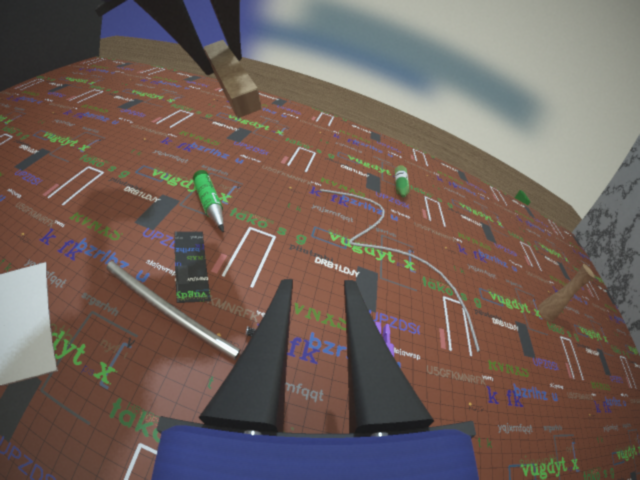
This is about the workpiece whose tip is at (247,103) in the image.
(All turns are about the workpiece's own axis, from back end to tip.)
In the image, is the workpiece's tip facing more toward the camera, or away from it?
Toward

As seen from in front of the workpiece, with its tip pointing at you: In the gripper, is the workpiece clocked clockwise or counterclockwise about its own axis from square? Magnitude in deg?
Clockwise, 5.3 degrees
